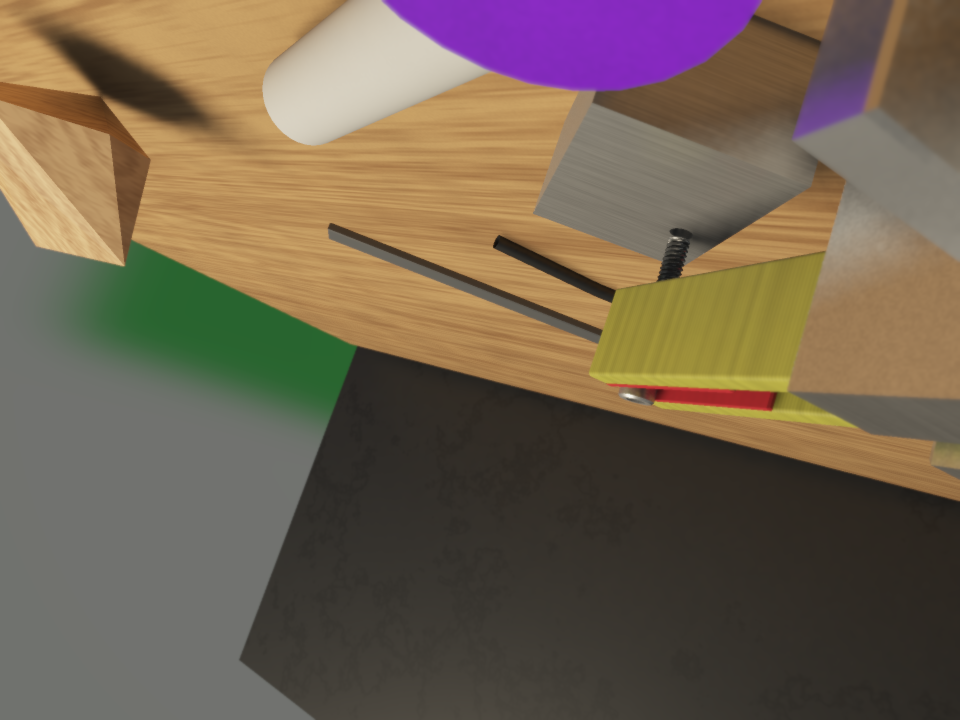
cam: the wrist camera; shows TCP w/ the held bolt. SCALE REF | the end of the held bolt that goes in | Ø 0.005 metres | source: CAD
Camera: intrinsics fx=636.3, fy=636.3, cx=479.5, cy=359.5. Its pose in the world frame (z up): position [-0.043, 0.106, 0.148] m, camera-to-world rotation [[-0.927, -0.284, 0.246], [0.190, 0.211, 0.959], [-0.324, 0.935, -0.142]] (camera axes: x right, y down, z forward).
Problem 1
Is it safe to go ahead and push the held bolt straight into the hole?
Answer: Yes. It's lined up and straight, so slide it straight in.
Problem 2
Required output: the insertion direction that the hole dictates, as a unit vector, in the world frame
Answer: [0.00, 0.00, -1.00]
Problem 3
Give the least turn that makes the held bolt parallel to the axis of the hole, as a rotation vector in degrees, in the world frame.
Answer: [1, 2, 0]
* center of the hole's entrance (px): x=681, y=233
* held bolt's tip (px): x=679, y=240
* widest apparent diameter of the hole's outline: 24 px
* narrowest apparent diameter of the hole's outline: 10 px
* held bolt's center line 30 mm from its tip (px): x=644, y=369
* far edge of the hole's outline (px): x=679, y=238
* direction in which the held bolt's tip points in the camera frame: [0.29, -0.95, 0.12]
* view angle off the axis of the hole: 66°
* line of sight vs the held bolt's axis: 68°
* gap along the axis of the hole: 2 mm
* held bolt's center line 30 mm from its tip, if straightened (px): x=640, y=367
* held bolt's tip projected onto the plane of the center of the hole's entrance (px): x=681, y=233
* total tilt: 2°
